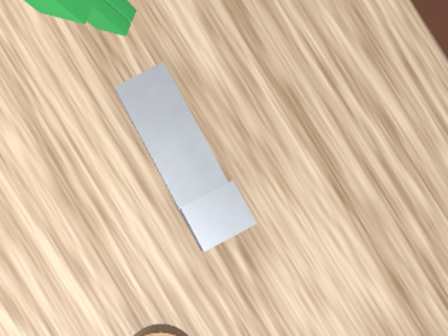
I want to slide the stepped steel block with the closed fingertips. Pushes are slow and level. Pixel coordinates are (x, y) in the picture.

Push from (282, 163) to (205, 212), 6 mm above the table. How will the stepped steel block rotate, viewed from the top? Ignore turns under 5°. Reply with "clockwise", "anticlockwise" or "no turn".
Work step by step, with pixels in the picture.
In the picture, it goes mostly left.
The center of mass is at (194, 177).
The push's line passes below the center of mass.
Pushing left, below the center of mass, turns it clockwise.
Answer: clockwise
